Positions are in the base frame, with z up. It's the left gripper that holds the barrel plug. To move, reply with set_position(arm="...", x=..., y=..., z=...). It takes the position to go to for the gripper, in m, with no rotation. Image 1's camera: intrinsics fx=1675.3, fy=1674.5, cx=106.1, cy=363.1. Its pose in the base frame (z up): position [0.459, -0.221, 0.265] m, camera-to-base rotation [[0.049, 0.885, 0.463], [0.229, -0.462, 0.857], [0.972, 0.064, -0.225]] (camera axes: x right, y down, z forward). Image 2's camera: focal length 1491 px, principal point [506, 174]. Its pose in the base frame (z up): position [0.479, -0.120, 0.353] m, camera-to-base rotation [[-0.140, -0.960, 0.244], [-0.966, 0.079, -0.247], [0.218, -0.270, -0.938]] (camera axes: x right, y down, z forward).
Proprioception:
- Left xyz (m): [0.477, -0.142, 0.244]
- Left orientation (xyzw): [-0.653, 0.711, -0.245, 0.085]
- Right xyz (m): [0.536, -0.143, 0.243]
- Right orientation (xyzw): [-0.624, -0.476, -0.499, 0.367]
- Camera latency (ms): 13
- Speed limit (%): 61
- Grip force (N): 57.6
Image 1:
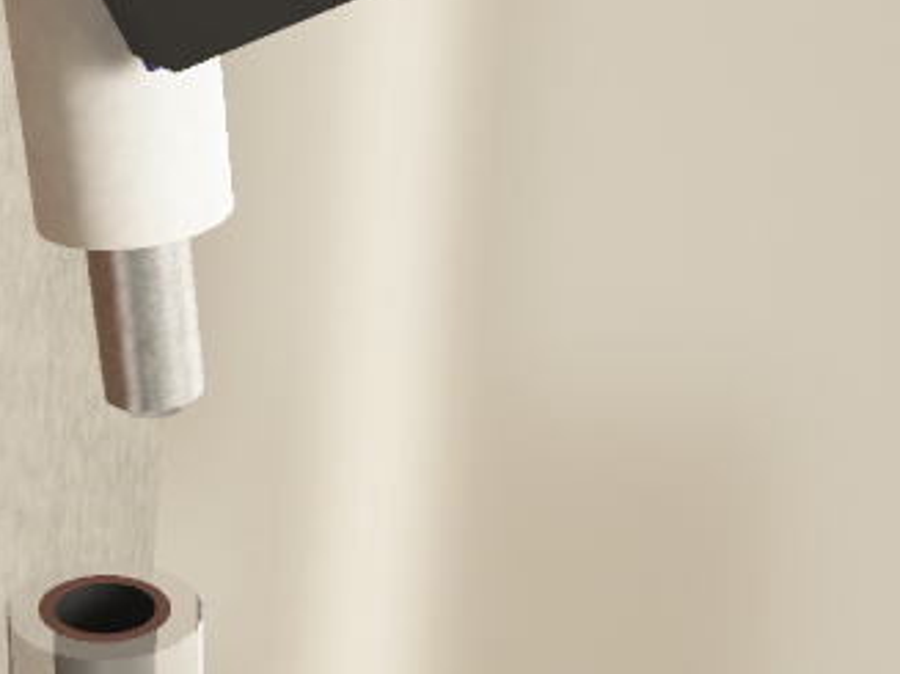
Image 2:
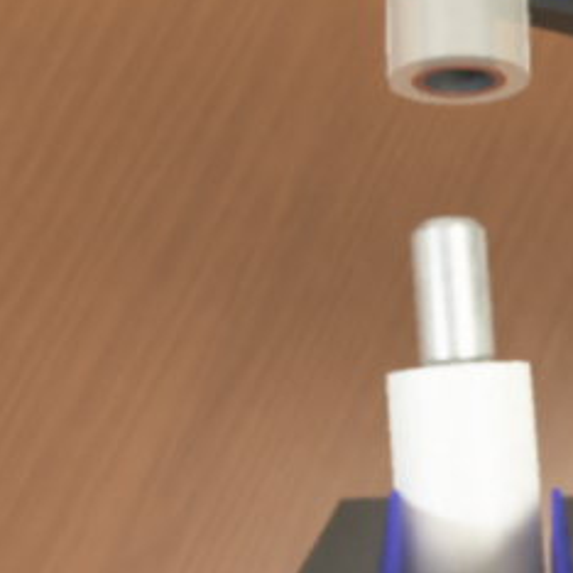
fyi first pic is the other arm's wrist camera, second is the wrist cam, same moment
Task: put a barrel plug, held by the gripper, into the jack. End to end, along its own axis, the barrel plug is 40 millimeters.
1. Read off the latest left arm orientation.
[-0.653, 0.711, -0.245, 0.085]
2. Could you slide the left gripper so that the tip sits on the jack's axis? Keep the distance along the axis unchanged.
set_position(arm="left", x=0.477, y=-0.144, z=0.241)
